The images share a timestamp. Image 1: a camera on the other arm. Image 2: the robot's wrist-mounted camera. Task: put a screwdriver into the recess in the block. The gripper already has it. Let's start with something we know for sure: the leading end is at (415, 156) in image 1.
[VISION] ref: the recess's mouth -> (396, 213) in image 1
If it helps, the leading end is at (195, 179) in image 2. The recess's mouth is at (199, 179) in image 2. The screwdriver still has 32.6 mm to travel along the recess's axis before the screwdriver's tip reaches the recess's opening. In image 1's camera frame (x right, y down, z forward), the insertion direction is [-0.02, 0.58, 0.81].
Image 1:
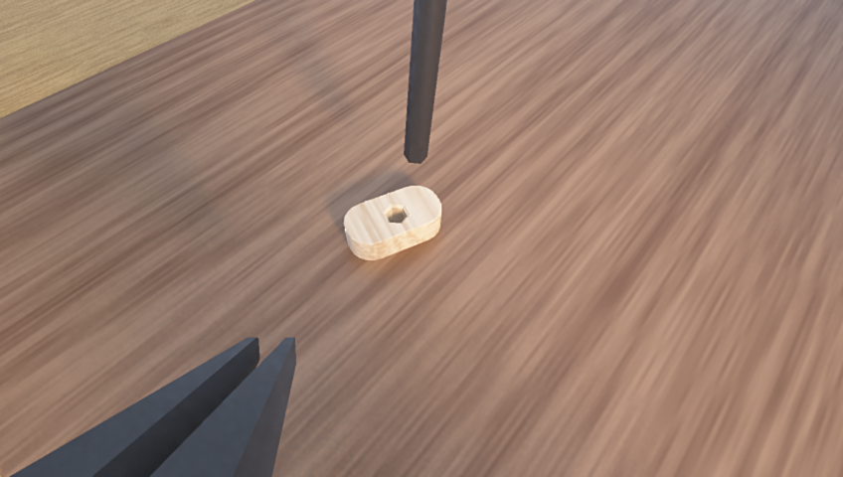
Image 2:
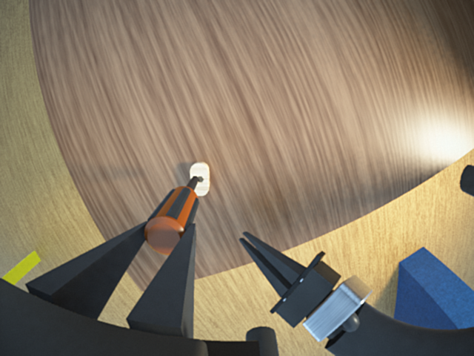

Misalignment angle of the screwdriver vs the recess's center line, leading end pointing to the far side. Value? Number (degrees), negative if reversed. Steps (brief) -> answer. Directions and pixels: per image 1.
If it were straight, the screwdriver would be seen about 46° from end-on
It's seen about 44° from end-on
Its rear end leans 46 - 44 = 2° to the near side, so its leading end points to the far side
Answer: 2
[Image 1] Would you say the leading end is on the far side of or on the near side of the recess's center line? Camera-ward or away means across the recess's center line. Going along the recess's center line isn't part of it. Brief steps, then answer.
Image 1: leading end at (415, 156), recess at (396, 213)
Image 2: leading end at (195, 179), recess at (199, 179)
Let g be the gap along the axis, d the offset away from image 1's camera, and s the offset to the right in image 1
s ≈ 8.8 mm
In image 1 it looks 23.3 mm out along the axis: 0.63 g + 0.78 d - 0.03 s = 23.3
In image 2 it looks -5.1 mm across the axis (right is positive): -0.99 d - 0.13 s = -5.1
Solving: g = 32.5 mm, d = 4.0 mm
Answer: far side
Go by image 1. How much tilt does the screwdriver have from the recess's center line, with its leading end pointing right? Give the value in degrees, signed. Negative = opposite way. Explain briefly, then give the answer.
Leading end at (415, 156)
50 mm back along its center line: (425, 49)
If it were straight, that would be at (416, 46)
The difference has a component of 9.1 px right
At about 3.06 px/mm, that's 9.1 / 3.06 = 3.0 mm
Its rear end leans asin(3.0 / 50) = 3° that way, so its leading end points left
Answer: -3
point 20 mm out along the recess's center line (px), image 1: (395, 184)
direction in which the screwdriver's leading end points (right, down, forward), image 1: [-0.08, 0.55, 0.83]
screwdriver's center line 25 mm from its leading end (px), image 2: (192, 184)
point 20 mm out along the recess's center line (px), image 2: (197, 183)
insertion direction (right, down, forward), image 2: [0.00, -0.26, 0.96]
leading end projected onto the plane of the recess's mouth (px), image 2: (199, 172)
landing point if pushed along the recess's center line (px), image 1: (414, 206)
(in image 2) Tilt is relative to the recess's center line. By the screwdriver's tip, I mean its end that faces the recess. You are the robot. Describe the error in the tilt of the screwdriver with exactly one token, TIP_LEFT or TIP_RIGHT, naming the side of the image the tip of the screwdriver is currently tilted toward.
TIP_LEFT
